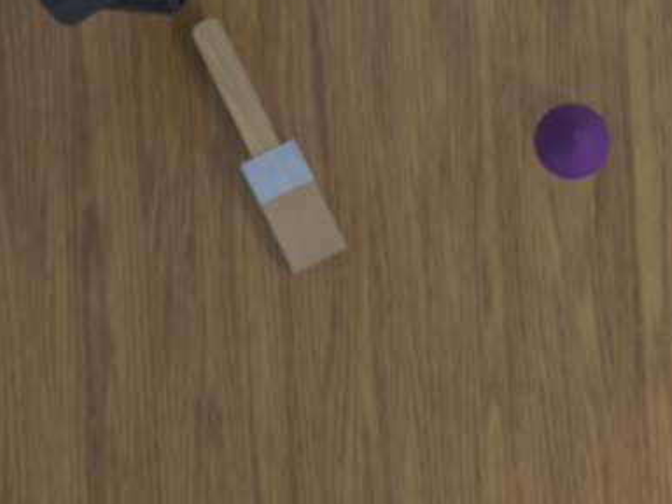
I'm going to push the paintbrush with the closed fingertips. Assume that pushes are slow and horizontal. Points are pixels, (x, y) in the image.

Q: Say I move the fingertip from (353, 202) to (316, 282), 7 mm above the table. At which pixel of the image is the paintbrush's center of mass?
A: (269, 156)

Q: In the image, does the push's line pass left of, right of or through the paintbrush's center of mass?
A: Right of it

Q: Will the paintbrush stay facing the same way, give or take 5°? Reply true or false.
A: false
